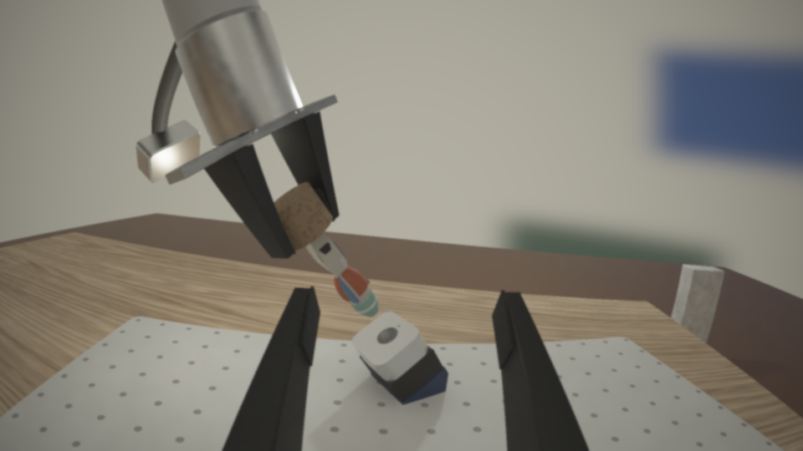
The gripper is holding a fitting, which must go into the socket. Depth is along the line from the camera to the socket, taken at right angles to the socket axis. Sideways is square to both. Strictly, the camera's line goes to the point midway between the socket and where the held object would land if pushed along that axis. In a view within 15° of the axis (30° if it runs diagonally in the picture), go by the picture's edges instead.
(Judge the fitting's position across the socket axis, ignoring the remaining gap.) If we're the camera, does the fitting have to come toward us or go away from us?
away from us
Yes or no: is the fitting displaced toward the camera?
Yes
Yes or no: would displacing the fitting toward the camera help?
No
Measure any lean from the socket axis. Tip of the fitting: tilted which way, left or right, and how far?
7° to the right
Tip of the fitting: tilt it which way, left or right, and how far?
7° to the left
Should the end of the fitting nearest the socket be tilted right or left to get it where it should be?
left
